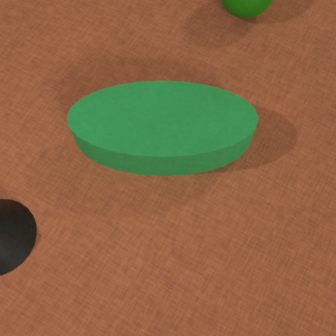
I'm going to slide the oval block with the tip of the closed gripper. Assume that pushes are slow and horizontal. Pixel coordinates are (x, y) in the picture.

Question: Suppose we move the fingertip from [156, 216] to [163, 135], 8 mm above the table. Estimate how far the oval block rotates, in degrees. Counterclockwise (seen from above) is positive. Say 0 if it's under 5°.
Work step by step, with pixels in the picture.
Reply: In the picture, it goes mostly up.
The center of mass is at [162, 128]. Projected to the push's height, it's at [163, 135].
The push's line passes through the center of mass.
Pushing up, through the center of mass, slides it with almost no turn.
Answer: 0
